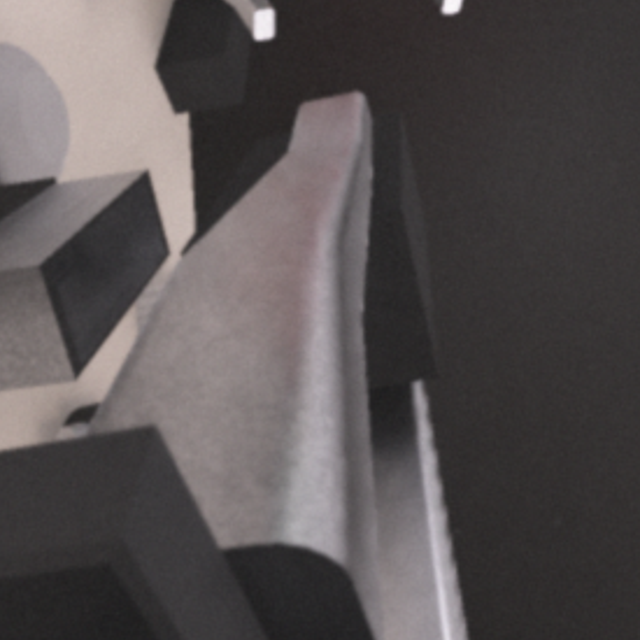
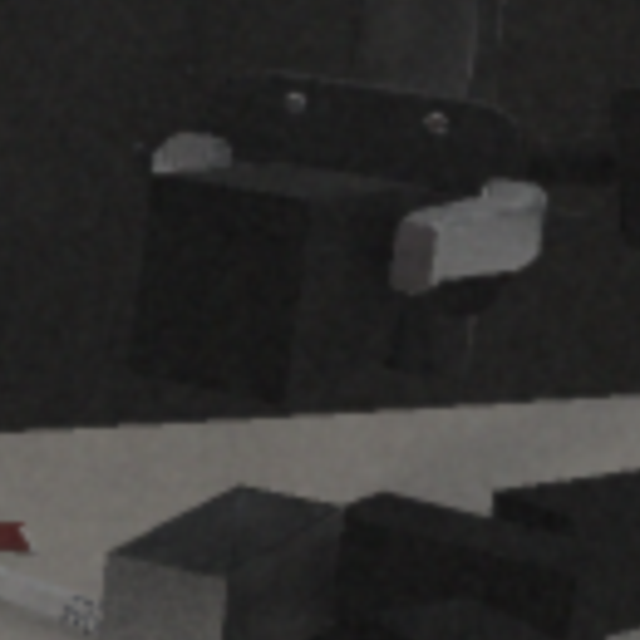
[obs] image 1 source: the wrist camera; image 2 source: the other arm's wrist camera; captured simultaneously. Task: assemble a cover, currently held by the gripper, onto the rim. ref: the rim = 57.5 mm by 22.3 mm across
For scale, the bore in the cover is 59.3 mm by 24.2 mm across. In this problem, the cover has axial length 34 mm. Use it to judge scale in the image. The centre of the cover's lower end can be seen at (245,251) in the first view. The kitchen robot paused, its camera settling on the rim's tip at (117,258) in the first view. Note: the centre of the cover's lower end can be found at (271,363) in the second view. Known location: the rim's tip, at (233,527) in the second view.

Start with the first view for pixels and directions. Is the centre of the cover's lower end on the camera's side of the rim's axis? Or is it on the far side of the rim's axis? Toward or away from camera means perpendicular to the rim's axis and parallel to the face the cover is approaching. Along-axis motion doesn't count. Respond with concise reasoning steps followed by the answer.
The first view: leading end at (245,251), rim at (117,258)
The second view: leading end at (271,363), rim at (233,527)
Let g be the gap along the axis, d the offset away from the first view's camera, and s the offset downward in the first view
s ≈ 2.3 mm
In the first view it looks 23.3 mm out along the axis: 0.91 g + 0.41 d = 23.3
In the second view it looks 3.7 mm across the axis (right is positive): -0.66 d - 0.75 s = 3.7
Solving: g = 29.3 mm, d = -8.2 mm
Answer: camera's side
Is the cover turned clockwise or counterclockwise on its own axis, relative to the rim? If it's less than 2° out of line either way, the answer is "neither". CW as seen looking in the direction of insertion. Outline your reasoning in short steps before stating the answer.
Across its leading end, its midline runs from (225,184) to (263,315)
Matched to the rim, that would run from (225,183) to (263,316)
So it's rolled about 1° counterclockwise
Answer: neither
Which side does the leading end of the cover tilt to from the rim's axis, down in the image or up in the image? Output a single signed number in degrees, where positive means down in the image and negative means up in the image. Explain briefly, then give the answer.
Leading end at (245,251)
30 mm back along its center line: (397,222)
If it were straight, that would be at (399,229)
The difference has a component of 6.9 px up in the image
At about 5.32 px/mm, that's 6.9 / 5.32 = 1.3 mm
Its rear end leans asin(1.3 / 30) = 2° that way, so its leading end points down in the image
Answer: 2
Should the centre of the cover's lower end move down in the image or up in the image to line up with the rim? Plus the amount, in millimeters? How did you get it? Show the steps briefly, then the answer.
Leading end at (245,251), rim at (117,258)
Gap along the axis ≈ 29.2 mm
Pushed straight on, it lands at (101,272)
Its miss has a component of 11.7 px down in the image
Scale that way ≈ 4.97 px/mm
Offset = 11.7 / 4.97 = 2.4 mm
Answer: up, 2.4 mm
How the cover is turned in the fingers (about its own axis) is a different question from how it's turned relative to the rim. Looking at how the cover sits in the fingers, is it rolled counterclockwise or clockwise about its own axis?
clockwise
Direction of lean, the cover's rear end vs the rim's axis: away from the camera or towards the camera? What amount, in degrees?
towards, 1°
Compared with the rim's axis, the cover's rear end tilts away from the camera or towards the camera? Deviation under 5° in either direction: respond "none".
none
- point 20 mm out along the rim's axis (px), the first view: (210,244)
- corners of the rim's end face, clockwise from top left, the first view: (38,265), (148,168), (170,253), (75,381)
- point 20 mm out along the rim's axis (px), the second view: (245,419)
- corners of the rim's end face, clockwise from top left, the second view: (106,552), (238,484), (344,505), (227,580)
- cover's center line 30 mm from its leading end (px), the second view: (293,199)
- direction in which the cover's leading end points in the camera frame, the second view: [-0.10, 0.97, 0.21]
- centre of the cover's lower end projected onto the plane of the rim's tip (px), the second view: (254,518)
